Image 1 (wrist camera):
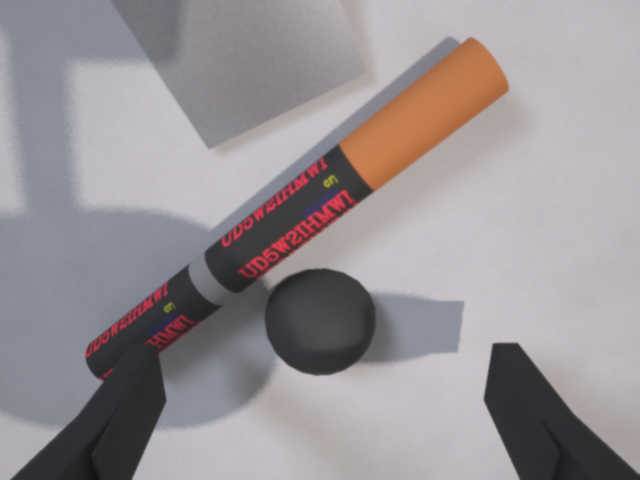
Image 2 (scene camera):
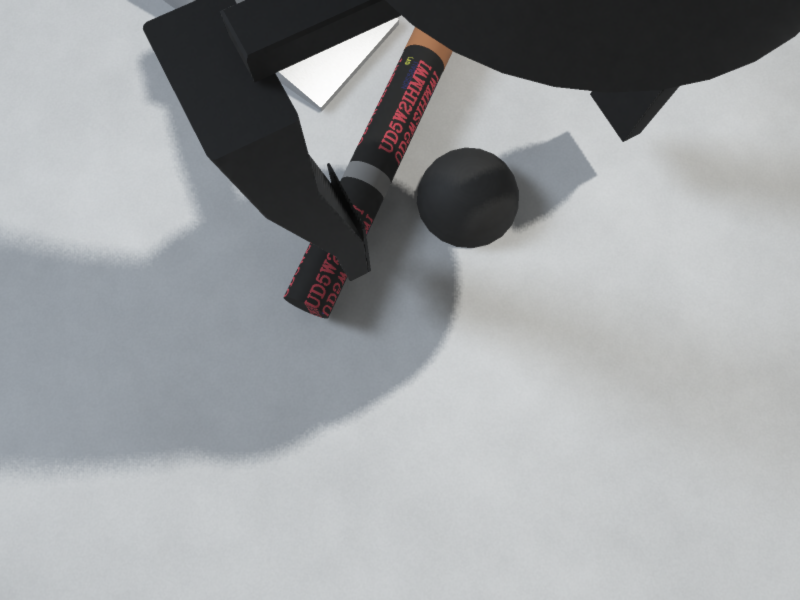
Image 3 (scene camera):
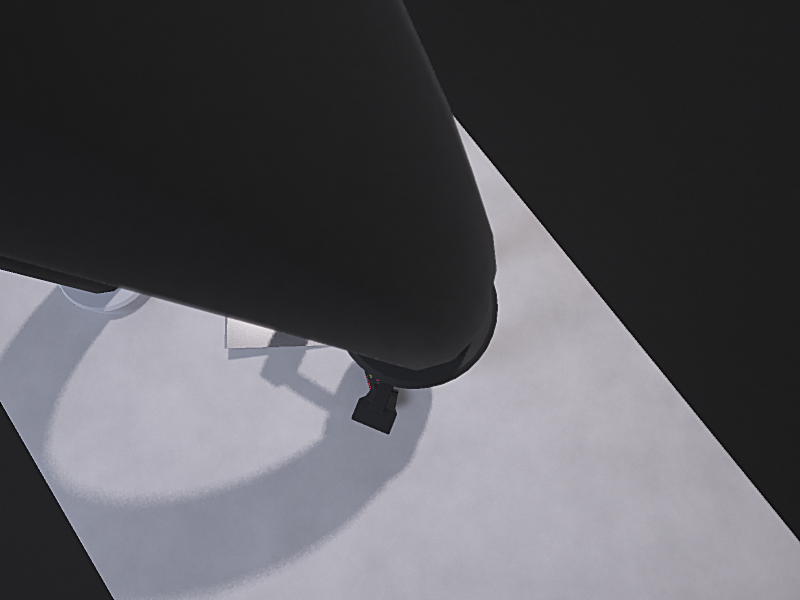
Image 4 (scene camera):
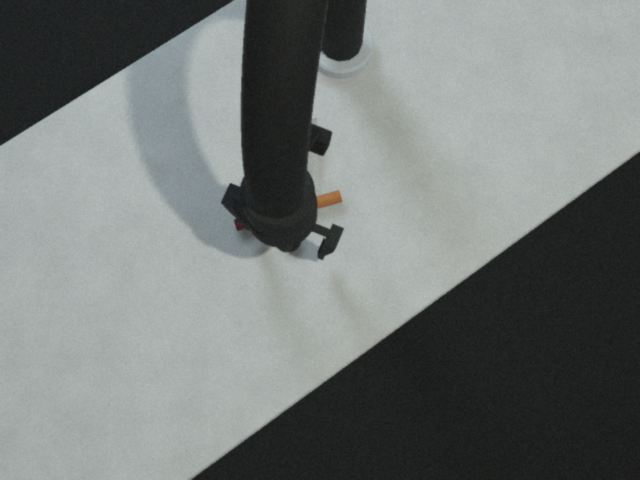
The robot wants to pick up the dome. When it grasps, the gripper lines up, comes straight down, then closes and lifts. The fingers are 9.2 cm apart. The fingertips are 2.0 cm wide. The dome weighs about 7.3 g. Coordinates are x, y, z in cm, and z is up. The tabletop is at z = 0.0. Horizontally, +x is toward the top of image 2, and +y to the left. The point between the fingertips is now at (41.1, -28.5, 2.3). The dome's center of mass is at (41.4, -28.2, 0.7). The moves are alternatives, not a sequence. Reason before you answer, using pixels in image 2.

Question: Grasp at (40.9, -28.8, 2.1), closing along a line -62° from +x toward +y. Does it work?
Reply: Open fingertips: (365, 251) and (613, 126)
Their height above the table: 2.1 cm
Way in: clear.
Between the pads: nothing. They close 0.3 cm short of it.
Answer: No

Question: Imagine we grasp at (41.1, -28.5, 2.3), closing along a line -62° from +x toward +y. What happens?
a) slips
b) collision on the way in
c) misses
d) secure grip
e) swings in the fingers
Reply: Open fingertips: (356, 243) and (605, 118)
Their height above the table: 2.3 cm
Way in: clear.
Between the pads: nothing. They close 0.5 cm short of it.
Answer: c

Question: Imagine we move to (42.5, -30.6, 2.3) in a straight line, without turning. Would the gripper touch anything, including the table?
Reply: Path of the gripper's tip: (484, 179) to (546, 139)
Height above the table: 2.3 cm to 2.3 cm
Nothing is in the way.
Answer: No

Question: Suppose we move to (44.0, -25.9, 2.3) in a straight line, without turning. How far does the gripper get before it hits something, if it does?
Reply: Path of the gripper's tip: (484, 179) to (402, 97)
Height above the table: 2.3 cm to 2.3 cm
Nothing is in the way.
Answer: All the way
